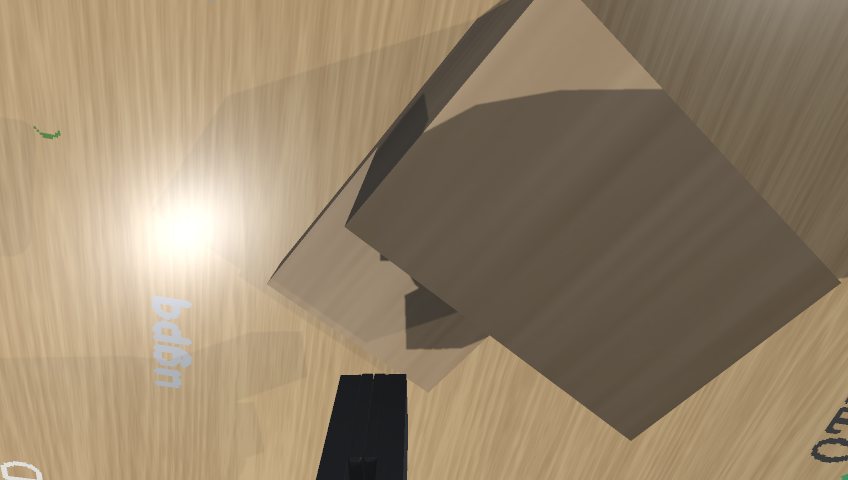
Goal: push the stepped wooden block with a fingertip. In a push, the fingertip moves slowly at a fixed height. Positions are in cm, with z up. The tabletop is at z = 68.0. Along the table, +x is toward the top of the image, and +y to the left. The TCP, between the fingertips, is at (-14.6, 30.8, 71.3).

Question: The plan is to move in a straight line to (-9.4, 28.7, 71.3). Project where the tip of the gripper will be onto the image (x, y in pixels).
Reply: (487, 159)

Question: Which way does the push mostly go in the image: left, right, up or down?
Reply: up

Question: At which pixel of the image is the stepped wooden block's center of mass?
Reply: (501, 209)

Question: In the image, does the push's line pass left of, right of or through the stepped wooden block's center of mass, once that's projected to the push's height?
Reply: Left of it

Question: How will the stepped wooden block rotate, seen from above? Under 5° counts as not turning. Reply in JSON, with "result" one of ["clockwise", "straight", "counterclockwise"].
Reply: {"result": "clockwise"}

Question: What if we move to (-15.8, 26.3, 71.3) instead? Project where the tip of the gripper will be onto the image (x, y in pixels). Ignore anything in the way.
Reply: (575, 439)

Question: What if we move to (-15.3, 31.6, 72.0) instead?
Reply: (331, 454)
